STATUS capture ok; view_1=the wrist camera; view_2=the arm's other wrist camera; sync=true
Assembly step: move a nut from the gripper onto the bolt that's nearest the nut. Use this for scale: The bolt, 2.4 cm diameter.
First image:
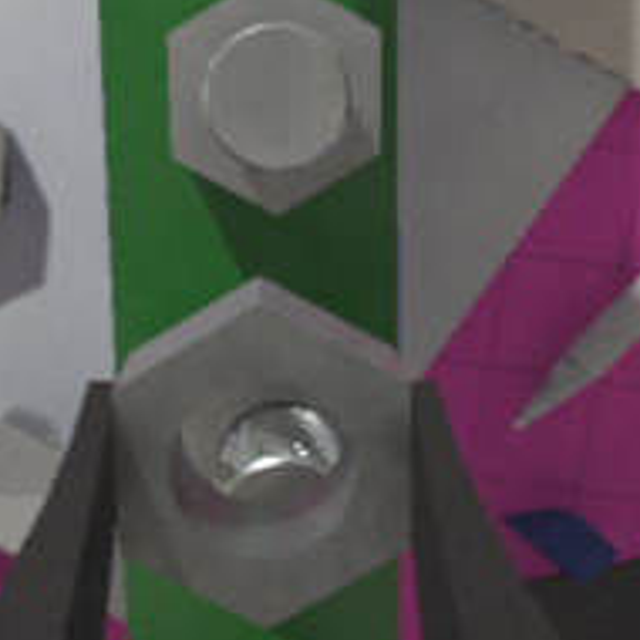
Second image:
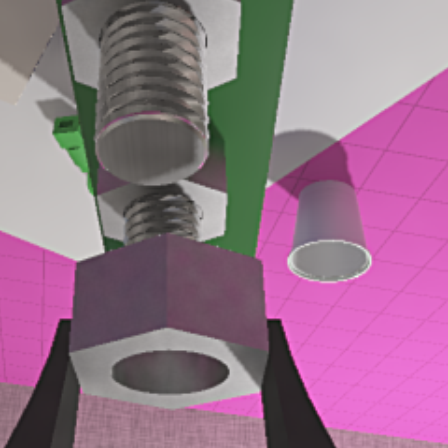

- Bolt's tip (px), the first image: (285, 524)
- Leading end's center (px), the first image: (262, 423)
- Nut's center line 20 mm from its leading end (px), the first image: (263, 469)
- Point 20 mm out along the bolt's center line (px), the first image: (288, 575)
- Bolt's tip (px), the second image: (151, 154)
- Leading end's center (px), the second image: (170, 285)
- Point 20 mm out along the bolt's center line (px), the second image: (150, 237)
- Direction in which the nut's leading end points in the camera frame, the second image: [0.00, -0.86, 0.51]
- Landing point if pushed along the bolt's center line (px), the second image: (170, 216)
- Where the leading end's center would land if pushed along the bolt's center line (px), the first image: (262, 390)

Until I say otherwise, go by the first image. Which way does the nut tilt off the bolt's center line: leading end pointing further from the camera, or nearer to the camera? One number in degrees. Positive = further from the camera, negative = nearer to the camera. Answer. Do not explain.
0

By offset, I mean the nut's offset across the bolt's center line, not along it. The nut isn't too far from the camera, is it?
No, it isn't.

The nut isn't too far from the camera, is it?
No, it isn't.

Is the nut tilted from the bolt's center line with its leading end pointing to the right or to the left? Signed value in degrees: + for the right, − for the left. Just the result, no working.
0
